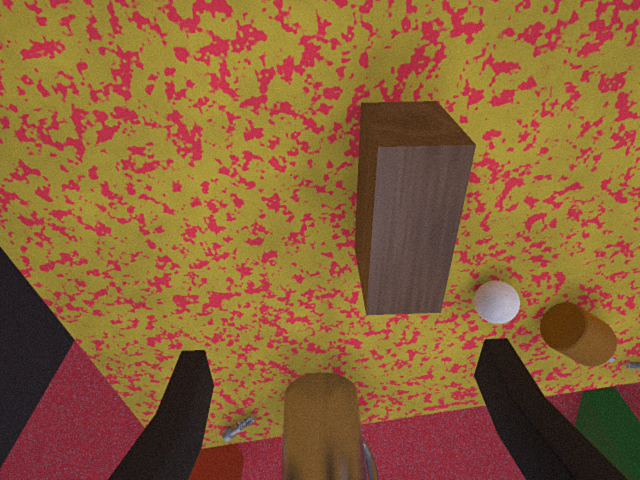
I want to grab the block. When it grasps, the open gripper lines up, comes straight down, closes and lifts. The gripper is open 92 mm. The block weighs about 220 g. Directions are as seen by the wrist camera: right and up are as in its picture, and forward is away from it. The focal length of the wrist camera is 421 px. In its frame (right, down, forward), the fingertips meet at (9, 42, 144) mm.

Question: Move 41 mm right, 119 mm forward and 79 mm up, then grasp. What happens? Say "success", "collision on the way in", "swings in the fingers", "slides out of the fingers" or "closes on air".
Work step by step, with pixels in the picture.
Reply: Open fingertips: (326, 183) and (472, 179)
Their height above the table: 22 mm
Way in: clear.
The fingers overlap it by 48 mm from their tips.
Width at the pads: 46 mm
Once gripped, the pads press on it head-on.
Weight: about 220 g
Center of mass: (401, 208), 12 mm horizontally from the middle of where it's gripped
The pads can hold that.
Answer: success

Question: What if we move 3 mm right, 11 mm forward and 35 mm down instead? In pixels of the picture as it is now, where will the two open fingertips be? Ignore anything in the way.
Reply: (224, 456) and (474, 445)
